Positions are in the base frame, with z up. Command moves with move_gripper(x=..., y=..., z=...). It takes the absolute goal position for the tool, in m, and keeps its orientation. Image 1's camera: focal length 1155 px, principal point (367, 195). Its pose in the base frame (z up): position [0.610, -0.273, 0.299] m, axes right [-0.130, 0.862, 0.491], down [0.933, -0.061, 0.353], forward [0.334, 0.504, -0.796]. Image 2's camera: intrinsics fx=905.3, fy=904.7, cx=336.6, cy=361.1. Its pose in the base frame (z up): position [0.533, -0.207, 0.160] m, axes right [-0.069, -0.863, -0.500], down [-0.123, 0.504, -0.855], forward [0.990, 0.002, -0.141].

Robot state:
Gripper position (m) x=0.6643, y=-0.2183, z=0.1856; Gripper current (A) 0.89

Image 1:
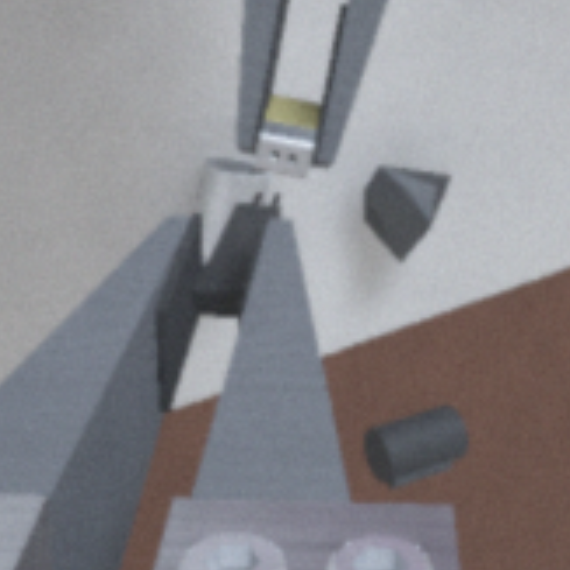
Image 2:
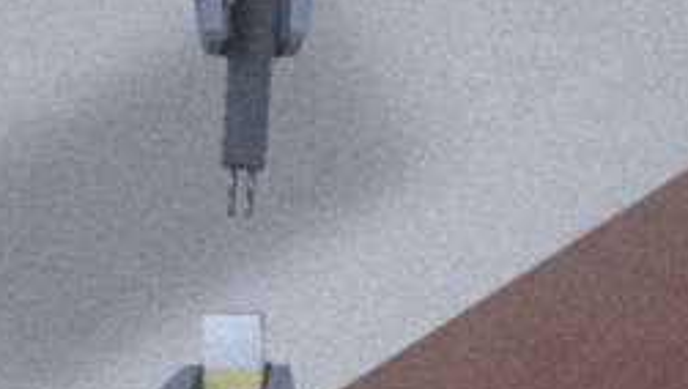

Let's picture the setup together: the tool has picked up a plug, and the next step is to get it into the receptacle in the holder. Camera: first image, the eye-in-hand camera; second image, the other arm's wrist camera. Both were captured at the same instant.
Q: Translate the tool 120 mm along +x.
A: move_gripper(x=0.7843, y=-0.2183, z=0.1856)
